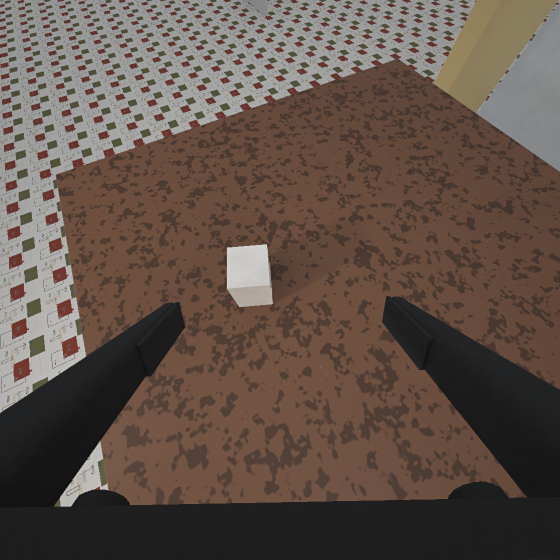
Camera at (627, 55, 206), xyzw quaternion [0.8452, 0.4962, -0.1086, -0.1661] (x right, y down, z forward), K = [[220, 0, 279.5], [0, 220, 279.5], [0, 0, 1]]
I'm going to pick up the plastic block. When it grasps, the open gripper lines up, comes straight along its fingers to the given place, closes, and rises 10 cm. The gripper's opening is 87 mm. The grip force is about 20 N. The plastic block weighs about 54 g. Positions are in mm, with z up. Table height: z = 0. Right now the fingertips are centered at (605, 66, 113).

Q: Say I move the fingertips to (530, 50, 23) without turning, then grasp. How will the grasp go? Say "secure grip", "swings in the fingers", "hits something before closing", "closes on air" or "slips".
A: secure grip
